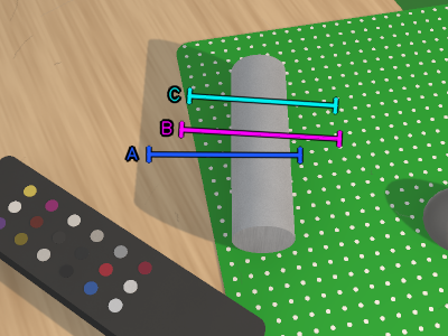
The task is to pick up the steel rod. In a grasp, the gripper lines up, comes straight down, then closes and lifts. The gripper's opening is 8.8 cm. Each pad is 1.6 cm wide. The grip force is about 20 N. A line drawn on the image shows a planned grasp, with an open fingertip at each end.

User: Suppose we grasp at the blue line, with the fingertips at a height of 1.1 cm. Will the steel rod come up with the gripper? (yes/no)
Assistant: yes
